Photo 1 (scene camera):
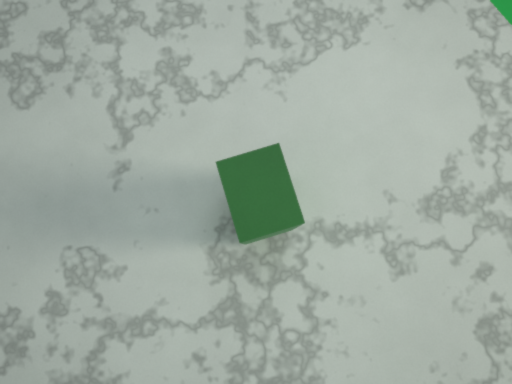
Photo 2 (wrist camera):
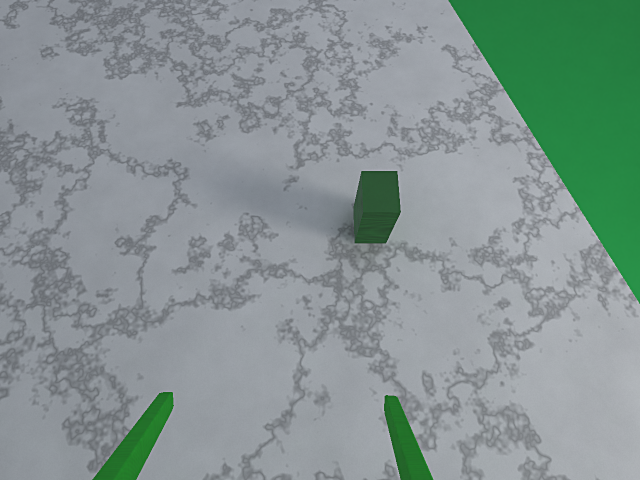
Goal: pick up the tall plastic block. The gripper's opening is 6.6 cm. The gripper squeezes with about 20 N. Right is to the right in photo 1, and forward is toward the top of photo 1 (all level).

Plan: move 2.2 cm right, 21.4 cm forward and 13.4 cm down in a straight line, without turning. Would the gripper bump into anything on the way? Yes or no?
No
